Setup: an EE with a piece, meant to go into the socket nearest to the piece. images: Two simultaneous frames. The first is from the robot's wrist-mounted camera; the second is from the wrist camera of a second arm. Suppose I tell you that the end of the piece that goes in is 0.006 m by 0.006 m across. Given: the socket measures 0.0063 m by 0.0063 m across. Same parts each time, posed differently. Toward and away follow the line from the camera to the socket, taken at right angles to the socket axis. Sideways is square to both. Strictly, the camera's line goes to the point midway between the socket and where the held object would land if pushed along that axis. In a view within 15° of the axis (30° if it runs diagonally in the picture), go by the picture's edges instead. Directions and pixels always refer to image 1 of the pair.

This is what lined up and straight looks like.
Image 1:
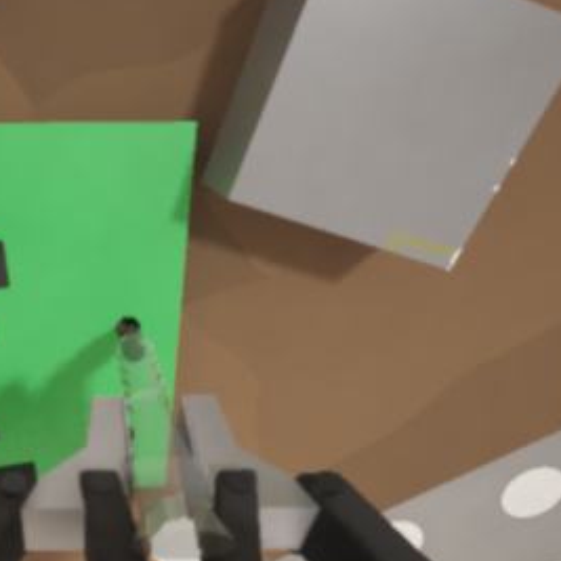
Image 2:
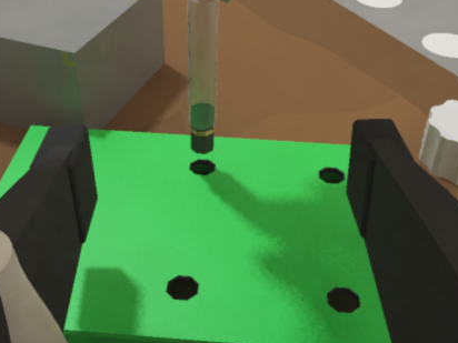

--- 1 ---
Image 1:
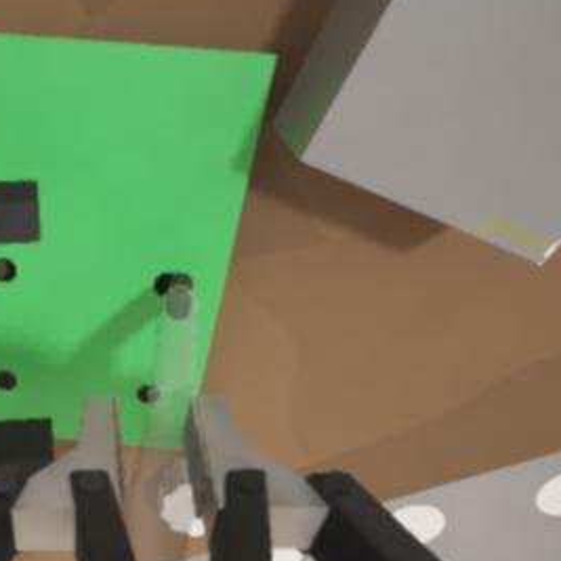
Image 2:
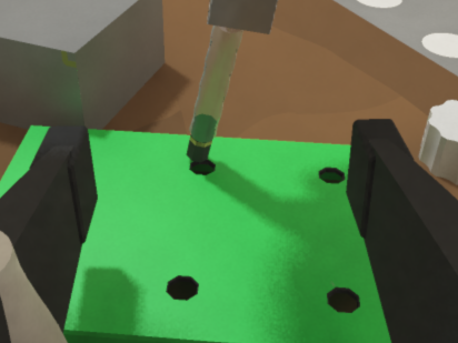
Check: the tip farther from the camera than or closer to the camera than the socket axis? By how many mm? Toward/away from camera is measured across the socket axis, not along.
closer, 1 mm
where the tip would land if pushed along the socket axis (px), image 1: [180, 279]

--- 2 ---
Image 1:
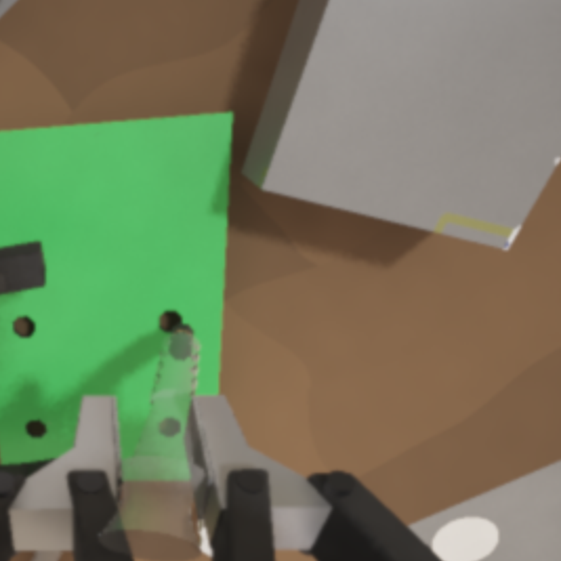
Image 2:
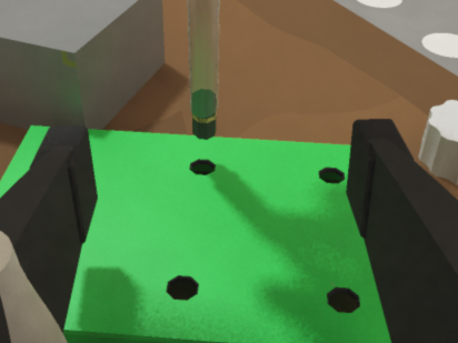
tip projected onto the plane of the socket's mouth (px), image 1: [180, 321]

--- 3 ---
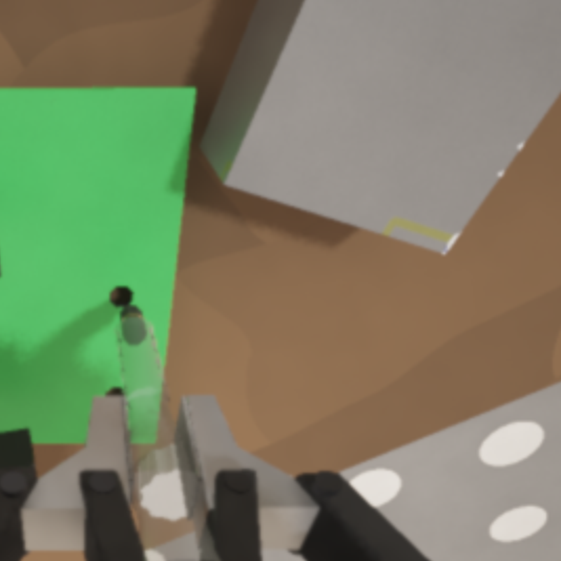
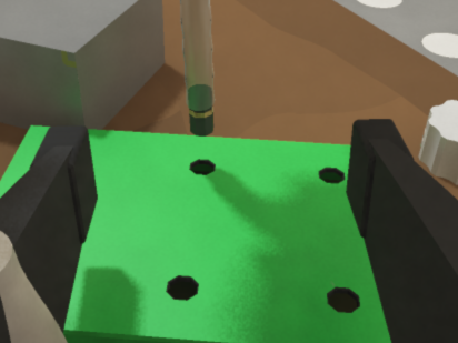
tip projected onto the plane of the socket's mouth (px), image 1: [127, 295]

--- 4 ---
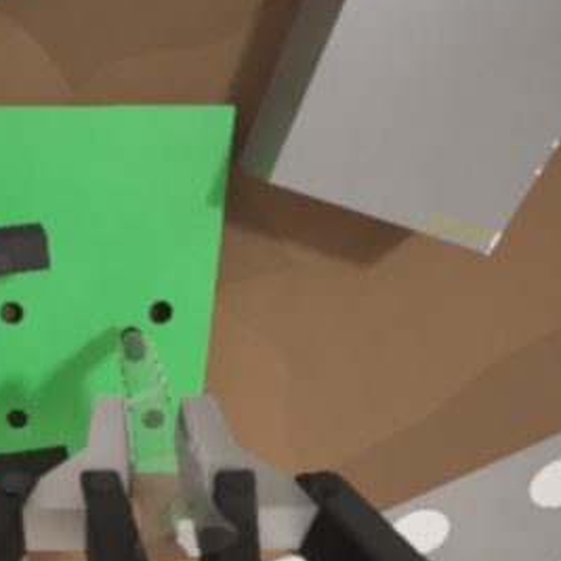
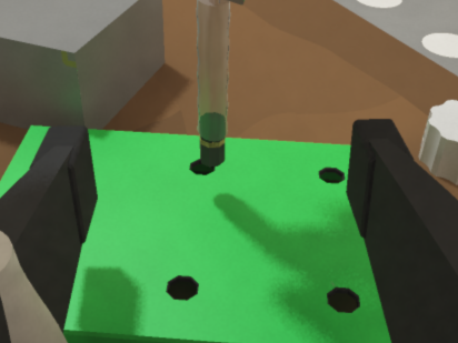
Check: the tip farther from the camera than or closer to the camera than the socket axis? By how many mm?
0 mm
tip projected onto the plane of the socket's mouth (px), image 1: [128, 323]

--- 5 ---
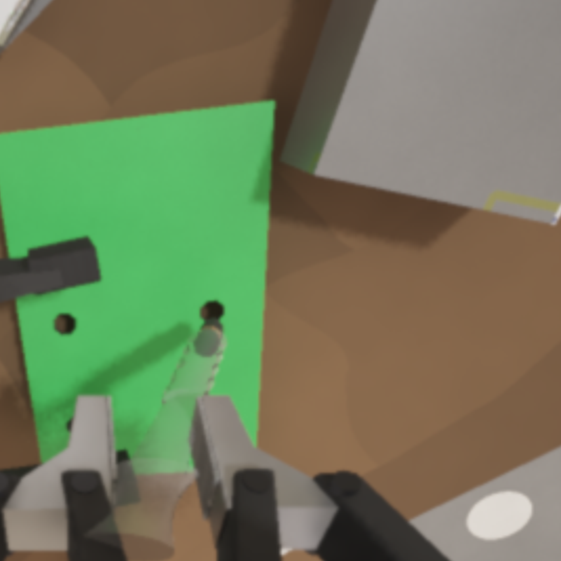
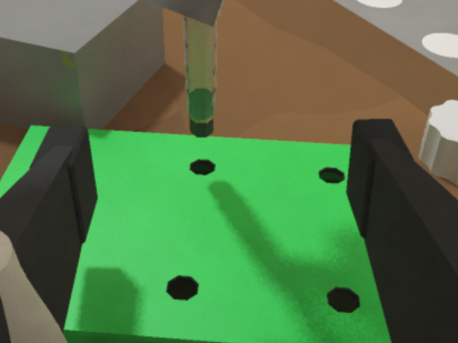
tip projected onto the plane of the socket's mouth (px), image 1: [205, 312]
